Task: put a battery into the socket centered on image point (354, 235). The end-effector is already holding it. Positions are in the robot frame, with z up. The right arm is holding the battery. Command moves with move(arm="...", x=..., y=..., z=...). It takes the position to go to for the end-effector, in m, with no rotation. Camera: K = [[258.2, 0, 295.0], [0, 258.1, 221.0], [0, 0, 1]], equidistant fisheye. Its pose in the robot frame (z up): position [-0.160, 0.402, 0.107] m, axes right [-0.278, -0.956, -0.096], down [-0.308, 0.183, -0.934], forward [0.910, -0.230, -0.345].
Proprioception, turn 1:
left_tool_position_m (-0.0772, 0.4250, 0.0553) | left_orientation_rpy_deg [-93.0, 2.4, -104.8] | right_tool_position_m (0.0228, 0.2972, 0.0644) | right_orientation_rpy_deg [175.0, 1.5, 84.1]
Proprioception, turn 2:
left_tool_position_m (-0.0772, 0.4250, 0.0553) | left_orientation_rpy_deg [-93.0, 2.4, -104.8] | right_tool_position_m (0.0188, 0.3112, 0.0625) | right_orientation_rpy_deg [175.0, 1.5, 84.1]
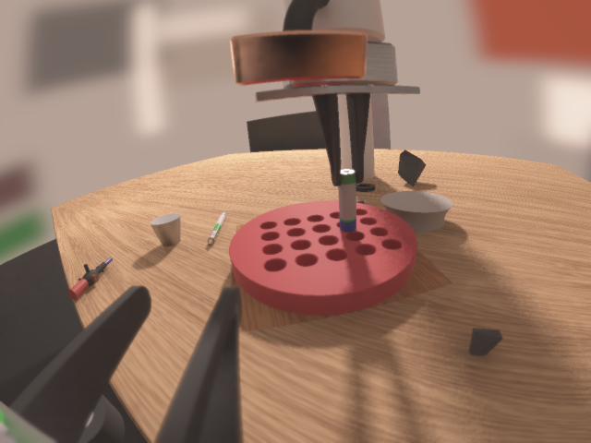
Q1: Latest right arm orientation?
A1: [175.0, 1.5, 84.1]
